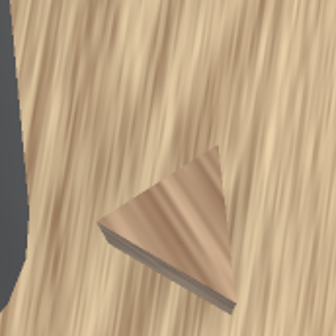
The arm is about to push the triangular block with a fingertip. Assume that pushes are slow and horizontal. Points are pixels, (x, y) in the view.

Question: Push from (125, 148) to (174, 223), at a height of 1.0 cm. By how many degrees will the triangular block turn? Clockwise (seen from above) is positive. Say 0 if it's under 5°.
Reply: 0

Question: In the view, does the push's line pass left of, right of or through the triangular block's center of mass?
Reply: Through it

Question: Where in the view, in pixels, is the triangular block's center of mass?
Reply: (184, 234)
